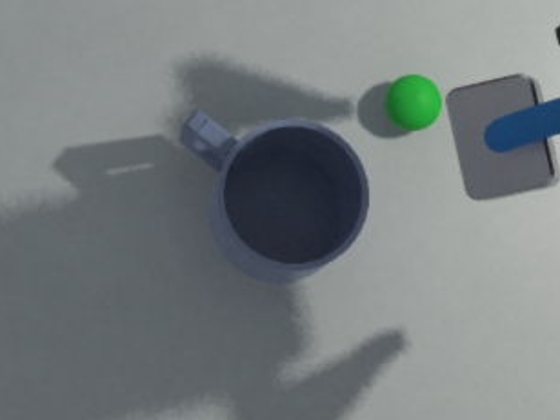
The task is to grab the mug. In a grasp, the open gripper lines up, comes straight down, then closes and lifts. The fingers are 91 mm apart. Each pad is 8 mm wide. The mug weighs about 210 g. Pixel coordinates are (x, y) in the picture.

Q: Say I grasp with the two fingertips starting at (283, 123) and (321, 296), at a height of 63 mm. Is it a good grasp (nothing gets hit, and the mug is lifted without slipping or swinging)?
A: Yes.
